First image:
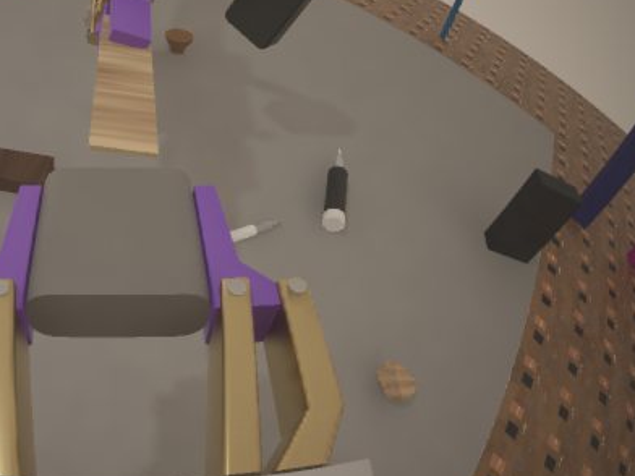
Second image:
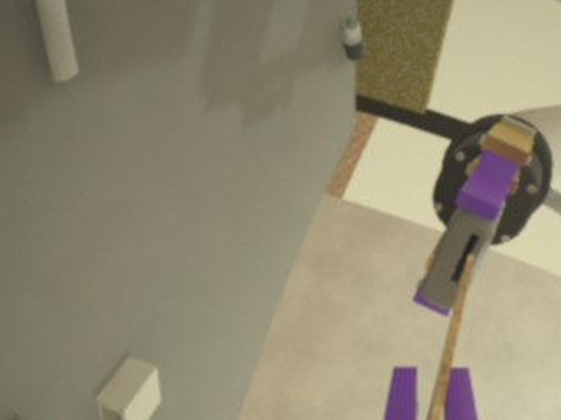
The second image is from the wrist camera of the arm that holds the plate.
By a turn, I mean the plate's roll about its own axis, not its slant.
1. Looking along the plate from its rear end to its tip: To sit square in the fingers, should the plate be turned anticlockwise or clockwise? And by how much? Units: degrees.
12° anticlockwise
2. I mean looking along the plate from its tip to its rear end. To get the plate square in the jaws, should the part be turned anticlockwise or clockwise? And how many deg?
12° clockwise
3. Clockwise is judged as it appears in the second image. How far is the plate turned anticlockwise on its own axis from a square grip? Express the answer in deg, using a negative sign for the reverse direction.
-12
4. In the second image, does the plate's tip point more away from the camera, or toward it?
Away
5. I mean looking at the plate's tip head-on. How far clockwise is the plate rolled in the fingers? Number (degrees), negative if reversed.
-12
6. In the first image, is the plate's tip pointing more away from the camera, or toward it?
Toward
